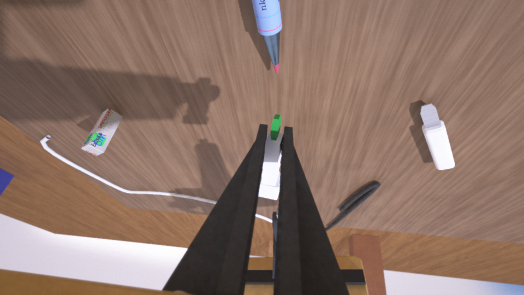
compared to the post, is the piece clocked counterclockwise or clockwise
clockwise
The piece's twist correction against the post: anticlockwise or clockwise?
The twist correction is anticlockwise.
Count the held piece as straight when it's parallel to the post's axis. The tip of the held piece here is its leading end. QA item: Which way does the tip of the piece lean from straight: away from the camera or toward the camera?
The tip leans 6° toward the camera.
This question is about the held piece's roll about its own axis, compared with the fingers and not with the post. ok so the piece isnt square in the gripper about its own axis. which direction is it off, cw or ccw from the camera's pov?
cw
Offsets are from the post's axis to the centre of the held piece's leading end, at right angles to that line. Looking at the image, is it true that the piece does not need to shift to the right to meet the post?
No
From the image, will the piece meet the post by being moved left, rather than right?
No
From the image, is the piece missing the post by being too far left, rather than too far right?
Yes
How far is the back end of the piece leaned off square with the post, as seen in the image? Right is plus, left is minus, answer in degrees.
17°
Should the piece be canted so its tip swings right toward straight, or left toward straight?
Right
